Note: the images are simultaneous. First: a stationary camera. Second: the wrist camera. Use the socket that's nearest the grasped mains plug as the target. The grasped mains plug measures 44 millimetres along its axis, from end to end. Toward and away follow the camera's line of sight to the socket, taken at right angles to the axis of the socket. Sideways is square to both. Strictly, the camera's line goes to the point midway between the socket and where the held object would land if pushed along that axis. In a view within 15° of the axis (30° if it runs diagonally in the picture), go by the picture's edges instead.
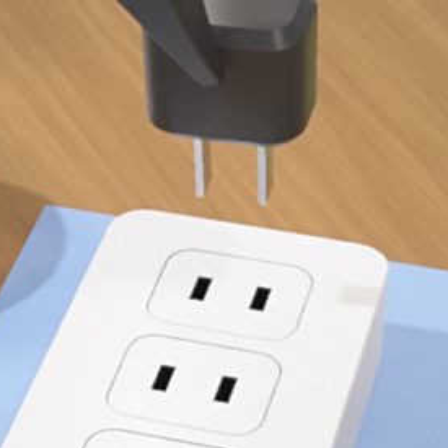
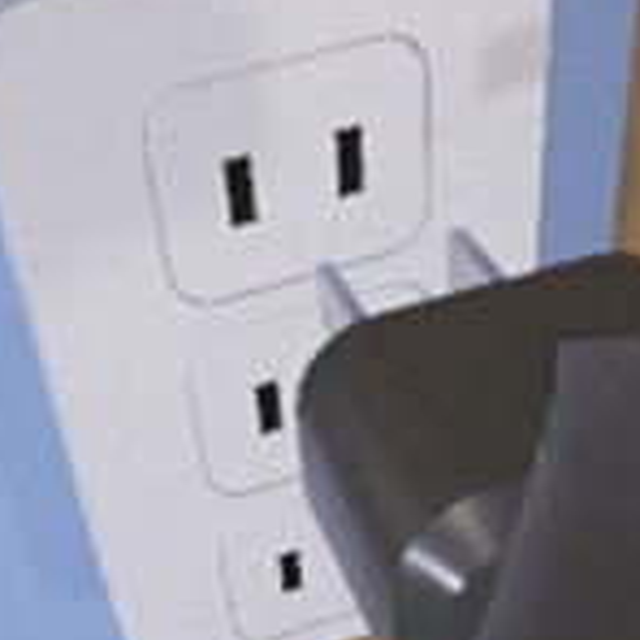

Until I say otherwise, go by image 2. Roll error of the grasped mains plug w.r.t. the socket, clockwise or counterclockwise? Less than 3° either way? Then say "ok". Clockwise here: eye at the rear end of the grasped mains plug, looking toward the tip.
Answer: ok
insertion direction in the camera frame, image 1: [0.01, 0.72, 0.69]
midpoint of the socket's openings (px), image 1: (230, 293)
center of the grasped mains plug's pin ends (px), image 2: (389, 273)

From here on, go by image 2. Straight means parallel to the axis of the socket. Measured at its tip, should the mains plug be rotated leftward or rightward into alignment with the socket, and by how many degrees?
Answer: Leftward, 3°

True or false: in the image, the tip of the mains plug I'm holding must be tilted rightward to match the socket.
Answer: False

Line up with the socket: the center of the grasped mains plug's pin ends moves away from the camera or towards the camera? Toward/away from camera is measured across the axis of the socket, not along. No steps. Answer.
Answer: away
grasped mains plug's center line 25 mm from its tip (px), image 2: (506, 432)
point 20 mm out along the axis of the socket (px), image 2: (367, 261)
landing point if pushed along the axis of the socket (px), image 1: (232, 289)
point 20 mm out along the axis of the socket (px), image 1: (232, 216)
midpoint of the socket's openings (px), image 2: (295, 176)
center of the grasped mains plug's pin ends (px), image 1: (235, 192)
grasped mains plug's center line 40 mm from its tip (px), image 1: (229, 18)
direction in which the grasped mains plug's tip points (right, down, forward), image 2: [-0.27, -0.66, 0.70]
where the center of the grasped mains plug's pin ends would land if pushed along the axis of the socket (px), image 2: (295, 165)
